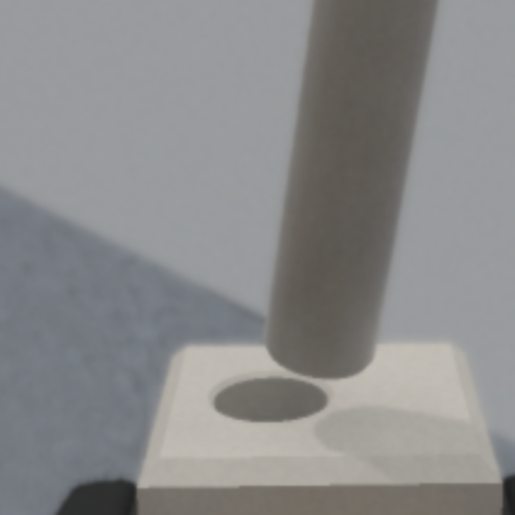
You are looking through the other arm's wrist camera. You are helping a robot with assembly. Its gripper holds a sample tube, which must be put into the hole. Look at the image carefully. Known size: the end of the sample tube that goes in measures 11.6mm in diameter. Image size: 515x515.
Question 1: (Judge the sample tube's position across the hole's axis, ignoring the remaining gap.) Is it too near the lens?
Yes

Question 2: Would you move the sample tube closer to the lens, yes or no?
No

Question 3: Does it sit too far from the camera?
No.

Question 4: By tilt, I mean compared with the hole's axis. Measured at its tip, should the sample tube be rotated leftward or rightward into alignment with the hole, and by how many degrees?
Rightward, 9°

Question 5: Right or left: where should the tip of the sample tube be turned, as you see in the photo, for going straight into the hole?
right

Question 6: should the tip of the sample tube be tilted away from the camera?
no

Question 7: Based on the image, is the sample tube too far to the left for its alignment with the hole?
No
